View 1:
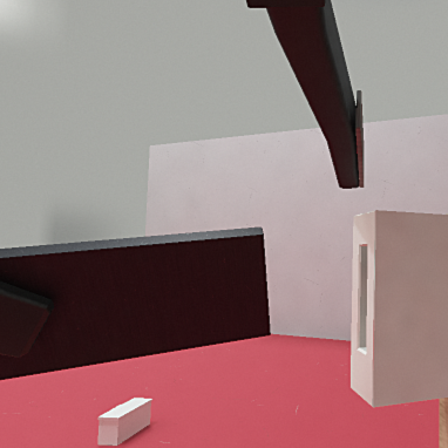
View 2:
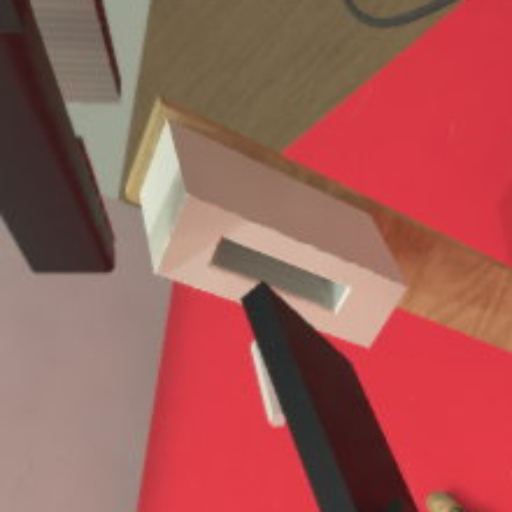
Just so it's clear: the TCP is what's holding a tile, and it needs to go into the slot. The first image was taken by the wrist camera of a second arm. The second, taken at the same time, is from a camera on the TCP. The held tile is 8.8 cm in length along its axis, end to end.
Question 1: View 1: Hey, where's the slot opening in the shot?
[362, 297]
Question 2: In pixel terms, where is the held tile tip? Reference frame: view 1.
[266, 282]
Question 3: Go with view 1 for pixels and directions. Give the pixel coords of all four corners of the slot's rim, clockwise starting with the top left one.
[359, 246], [367, 245], [365, 352], [357, 347]
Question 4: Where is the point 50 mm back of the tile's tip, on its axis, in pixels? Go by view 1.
[67, 307]
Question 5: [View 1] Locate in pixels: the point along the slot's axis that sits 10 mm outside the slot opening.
[333, 298]
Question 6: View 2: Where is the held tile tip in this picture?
[299, 332]
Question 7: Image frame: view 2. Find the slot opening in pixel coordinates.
[282, 277]
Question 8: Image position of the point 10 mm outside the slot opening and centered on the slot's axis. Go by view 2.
[291, 300]
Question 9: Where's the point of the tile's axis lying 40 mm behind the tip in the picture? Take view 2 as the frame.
[360, 477]
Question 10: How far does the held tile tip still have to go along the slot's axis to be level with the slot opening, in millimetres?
32.5 mm
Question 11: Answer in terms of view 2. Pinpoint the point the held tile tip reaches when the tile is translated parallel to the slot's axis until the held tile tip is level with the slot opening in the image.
[270, 252]
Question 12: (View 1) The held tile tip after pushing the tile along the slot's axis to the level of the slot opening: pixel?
[367, 281]
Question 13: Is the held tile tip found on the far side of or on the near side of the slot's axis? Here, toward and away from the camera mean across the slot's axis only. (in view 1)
near side
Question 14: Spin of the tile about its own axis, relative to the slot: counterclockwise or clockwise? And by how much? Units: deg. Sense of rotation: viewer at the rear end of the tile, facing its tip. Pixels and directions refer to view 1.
clockwise, 24°
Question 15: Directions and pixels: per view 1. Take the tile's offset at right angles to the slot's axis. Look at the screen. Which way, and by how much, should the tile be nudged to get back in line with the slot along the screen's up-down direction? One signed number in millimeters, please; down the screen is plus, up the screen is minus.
+5.2 mm
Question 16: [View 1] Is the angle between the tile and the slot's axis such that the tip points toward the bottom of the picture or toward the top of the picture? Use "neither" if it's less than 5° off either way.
up
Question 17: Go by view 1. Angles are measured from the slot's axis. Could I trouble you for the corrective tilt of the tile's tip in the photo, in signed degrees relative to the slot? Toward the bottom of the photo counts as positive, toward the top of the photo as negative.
+7°
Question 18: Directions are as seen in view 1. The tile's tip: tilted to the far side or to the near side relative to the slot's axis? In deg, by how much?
near side, 5°
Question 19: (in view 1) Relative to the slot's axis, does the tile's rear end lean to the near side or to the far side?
far side
